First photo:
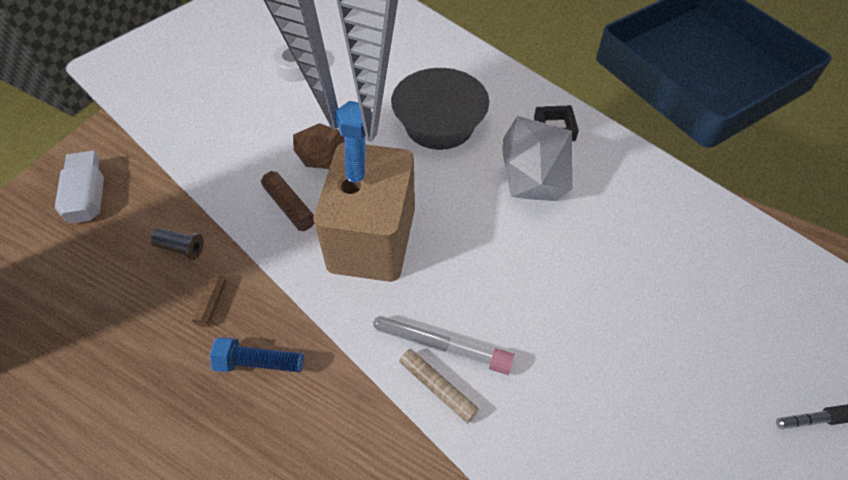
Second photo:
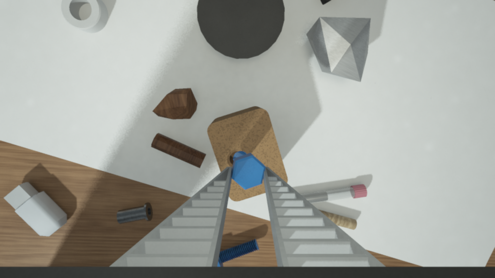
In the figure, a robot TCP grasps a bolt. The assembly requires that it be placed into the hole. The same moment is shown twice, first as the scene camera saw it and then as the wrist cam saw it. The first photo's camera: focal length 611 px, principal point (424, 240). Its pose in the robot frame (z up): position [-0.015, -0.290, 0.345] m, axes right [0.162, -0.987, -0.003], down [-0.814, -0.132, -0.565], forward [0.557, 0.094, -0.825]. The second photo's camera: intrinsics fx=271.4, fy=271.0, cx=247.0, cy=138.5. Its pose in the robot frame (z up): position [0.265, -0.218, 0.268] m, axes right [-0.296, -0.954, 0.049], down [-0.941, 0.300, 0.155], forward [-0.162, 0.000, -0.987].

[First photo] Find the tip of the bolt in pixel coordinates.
(355, 175)
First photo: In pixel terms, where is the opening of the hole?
(350, 183)
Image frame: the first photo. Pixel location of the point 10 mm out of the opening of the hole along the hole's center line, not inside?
(349, 173)
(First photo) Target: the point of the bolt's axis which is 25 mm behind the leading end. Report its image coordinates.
(355, 146)
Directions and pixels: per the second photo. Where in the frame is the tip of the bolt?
(240, 158)
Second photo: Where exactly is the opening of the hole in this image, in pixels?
(237, 159)
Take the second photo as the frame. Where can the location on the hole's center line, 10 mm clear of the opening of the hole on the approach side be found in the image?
(237, 162)
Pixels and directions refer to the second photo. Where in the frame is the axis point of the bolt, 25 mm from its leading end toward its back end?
(244, 164)
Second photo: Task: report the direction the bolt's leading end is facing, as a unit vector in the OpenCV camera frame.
[-0.12, -0.10, 0.99]
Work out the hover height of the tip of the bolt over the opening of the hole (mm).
6.7
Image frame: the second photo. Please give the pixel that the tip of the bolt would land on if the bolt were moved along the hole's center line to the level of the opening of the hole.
(240, 156)
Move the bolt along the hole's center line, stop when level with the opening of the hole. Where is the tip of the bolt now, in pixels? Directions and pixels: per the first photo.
(356, 182)
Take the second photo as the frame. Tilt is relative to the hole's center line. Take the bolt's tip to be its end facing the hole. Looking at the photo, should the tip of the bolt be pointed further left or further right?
It should be pointed further right.
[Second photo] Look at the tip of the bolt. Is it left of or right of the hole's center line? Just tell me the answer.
Right
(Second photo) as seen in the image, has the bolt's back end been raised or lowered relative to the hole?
it's been raised.
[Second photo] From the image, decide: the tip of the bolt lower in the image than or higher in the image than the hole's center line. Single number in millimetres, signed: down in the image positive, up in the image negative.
-2.5
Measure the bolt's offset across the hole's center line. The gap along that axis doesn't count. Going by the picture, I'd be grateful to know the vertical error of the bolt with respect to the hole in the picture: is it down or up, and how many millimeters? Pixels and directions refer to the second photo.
Up, 2.5 mm
